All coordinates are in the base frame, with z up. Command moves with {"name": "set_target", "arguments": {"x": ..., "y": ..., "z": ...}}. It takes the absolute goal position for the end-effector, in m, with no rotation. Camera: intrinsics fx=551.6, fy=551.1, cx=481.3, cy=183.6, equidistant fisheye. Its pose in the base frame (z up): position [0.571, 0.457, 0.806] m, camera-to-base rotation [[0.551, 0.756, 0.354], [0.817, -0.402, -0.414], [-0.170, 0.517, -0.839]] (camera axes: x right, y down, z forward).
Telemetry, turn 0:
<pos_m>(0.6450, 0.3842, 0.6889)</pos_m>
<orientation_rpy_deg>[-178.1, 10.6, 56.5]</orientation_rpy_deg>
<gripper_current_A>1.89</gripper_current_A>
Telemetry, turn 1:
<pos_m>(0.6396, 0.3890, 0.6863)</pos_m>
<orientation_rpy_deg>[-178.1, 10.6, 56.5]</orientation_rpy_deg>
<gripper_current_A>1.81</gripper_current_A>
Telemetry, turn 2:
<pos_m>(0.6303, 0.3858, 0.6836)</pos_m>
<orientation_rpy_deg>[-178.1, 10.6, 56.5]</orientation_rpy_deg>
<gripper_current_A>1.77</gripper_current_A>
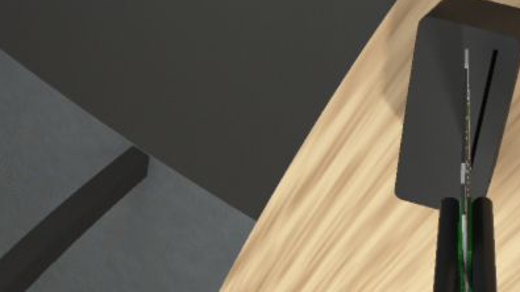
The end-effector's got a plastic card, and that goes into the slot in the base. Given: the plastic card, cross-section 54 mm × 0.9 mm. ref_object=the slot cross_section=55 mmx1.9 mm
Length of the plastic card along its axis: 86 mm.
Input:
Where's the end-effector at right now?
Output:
(0.6303, 0.3858, 0.6836)

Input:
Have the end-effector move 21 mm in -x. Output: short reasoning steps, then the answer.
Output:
Now at (0.6303, 0.3858, 0.6836)
Move by (-0.0210, 0.0000, 0.0000)
x: 0.6303 - 0.0210 = 0.6093
y: 0.3858 + 0.0000 = 0.3858
z: 0.6836 + 0.0000 = 0.6836
Answer: {"name": "set_target", "arguments": {"x": 0.6093, "y": 0.3858, "z": 0.6836}}

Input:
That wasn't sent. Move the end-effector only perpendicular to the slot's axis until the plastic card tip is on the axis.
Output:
{"name": "set_target", "arguments": {"x": 0.6352, "y": 0.3860, "z": 0.6836}}
